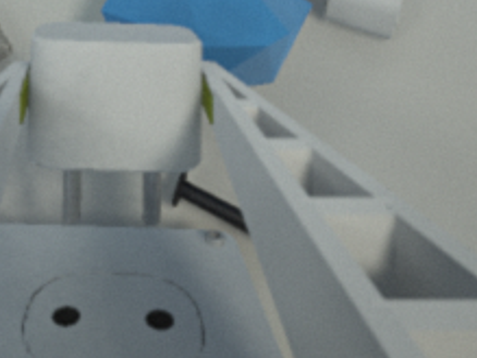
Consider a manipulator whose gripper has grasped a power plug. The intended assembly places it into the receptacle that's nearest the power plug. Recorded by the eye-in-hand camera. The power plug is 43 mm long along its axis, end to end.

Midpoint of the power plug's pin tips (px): (111, 220)
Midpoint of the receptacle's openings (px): (112, 317)
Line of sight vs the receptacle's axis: 58°
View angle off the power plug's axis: 62°
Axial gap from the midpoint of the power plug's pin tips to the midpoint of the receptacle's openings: 11 mm
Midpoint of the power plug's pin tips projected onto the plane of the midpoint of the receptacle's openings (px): (111, 270)
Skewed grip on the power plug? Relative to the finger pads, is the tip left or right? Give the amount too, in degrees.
Left, 2°
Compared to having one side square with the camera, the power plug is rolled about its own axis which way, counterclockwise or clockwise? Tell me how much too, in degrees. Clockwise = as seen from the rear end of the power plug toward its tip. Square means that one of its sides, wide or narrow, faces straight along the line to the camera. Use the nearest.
Counterclockwise, 2°
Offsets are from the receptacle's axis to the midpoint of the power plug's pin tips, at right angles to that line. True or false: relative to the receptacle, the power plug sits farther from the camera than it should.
True
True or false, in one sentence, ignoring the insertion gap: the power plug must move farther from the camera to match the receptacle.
False, it must not move farther from the camera.
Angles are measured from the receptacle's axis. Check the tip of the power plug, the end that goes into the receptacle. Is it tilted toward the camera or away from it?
Away from it
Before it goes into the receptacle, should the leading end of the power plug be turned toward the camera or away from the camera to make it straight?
toward
